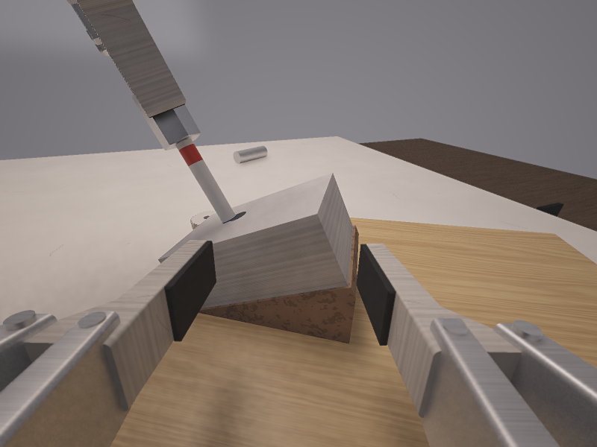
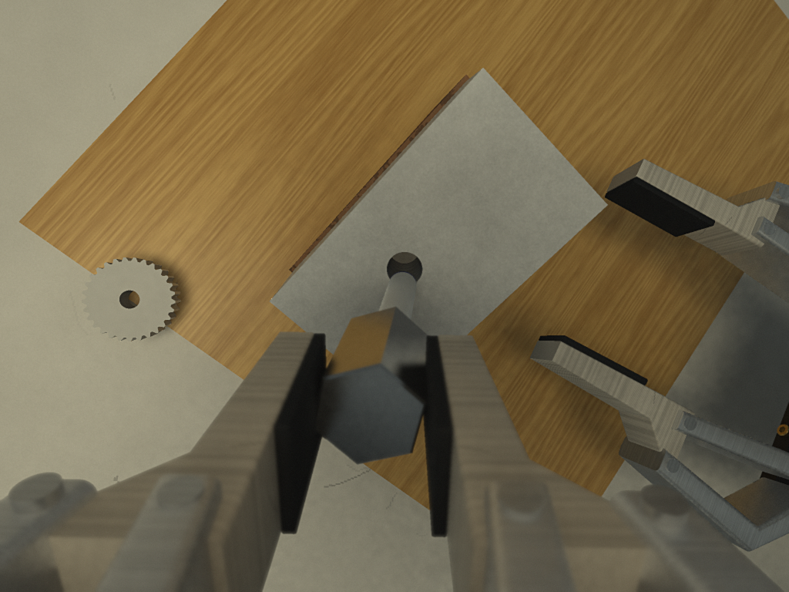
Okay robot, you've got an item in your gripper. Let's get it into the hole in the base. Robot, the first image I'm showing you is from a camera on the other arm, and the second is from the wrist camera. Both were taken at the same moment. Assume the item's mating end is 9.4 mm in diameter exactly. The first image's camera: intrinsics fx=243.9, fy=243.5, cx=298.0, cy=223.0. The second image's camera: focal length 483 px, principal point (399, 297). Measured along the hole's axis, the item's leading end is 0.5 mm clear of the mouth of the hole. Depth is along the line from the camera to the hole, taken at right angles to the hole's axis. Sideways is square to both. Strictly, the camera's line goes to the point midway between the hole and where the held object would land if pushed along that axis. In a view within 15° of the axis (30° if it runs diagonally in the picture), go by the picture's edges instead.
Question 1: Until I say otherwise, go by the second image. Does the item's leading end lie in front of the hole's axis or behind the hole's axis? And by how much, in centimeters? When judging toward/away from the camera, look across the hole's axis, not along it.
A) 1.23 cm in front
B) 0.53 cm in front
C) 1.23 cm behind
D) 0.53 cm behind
D
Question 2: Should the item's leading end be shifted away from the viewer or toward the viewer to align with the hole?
toward
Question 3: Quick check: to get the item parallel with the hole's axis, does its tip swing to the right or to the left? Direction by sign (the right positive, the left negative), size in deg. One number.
-4
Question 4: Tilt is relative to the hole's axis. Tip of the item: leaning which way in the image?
Right
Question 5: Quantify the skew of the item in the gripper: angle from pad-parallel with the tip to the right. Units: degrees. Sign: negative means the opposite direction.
4
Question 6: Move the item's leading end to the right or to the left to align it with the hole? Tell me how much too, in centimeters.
right, 0.06 cm
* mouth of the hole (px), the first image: (237, 216)
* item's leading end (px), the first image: (229, 219)
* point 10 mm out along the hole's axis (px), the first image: (229, 202)
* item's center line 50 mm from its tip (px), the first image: (184, 144)
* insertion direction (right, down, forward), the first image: [0.39, 0.84, 0.37]
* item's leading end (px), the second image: (402, 284)
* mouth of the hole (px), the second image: (404, 269)
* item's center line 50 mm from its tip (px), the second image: (386, 345)
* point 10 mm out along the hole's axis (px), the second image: (404, 277)
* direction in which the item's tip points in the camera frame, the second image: [0.08, -0.32, 0.94]
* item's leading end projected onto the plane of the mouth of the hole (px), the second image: (402, 284)
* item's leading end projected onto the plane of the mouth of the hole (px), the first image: (230, 220)
